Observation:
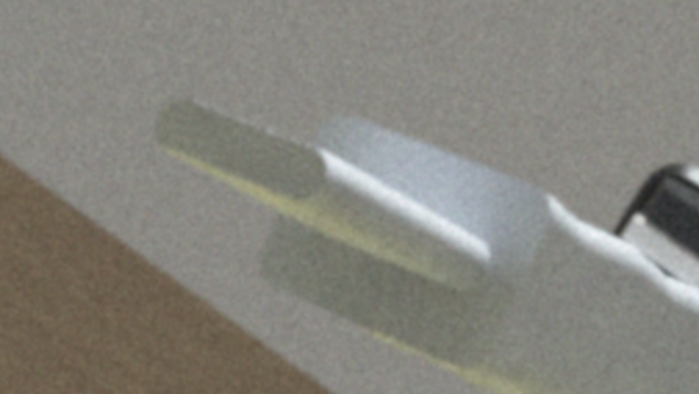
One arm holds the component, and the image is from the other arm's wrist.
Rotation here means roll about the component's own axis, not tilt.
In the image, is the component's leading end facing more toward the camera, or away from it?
Toward
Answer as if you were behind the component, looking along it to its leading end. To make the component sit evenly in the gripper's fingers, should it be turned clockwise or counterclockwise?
Counterclockwise
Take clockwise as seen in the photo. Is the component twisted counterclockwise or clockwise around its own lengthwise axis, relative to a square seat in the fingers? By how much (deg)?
Counterclockwise, 12 degrees
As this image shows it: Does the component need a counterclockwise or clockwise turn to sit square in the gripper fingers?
Clockwise
